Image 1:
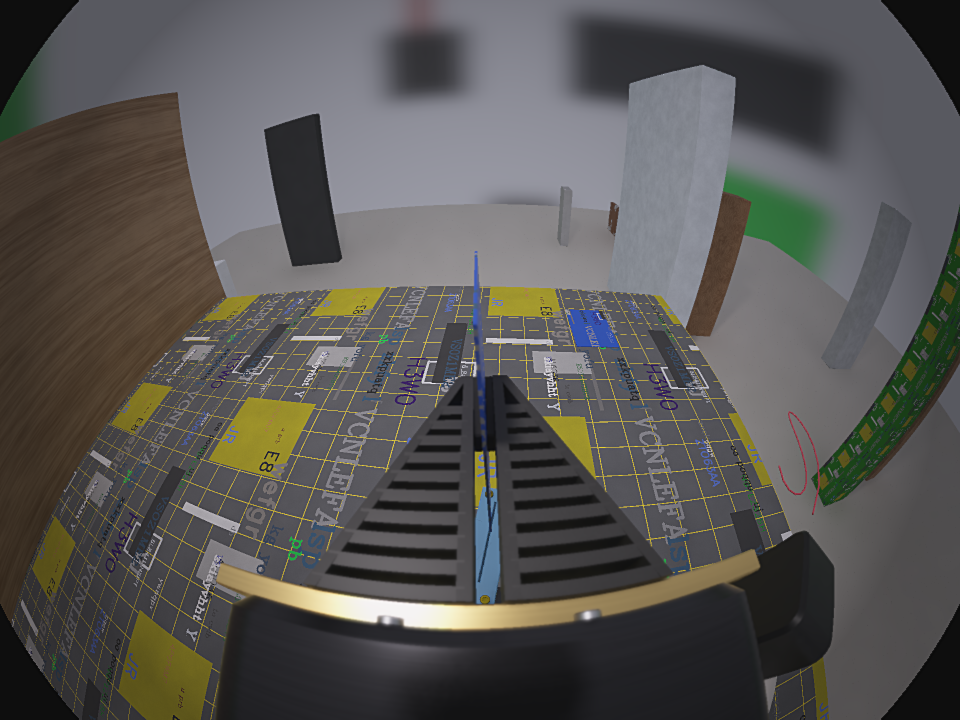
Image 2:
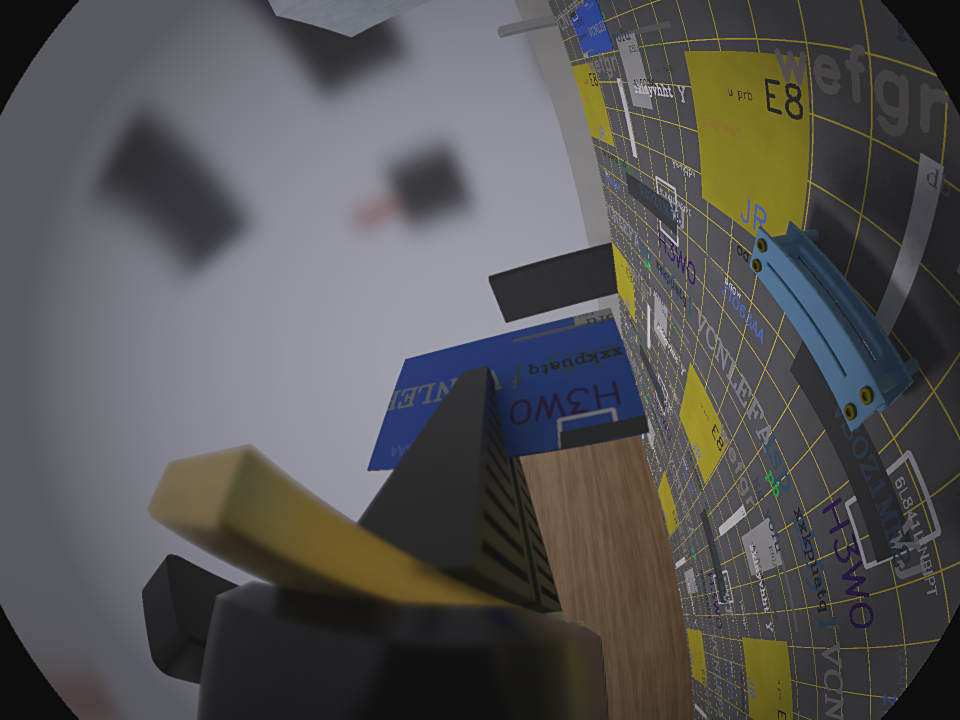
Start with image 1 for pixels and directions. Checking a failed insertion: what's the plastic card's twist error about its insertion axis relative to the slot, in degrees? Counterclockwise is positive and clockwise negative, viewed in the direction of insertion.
12°
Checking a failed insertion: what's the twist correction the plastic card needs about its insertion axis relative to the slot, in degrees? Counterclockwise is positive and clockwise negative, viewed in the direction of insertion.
-12°
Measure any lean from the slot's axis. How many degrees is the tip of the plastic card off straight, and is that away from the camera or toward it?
5°, toward the camera
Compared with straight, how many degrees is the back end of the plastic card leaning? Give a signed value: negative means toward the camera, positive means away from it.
+5°
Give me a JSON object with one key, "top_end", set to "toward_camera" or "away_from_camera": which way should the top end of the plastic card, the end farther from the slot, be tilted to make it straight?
{"top_end": "toward_camera"}
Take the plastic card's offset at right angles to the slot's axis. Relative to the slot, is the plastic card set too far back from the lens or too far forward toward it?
Too far back from the lens, 2 mm.
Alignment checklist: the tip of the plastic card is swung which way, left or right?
right
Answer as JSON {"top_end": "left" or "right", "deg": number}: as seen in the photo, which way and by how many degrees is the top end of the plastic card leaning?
{"top_end": "left", "deg": 2}
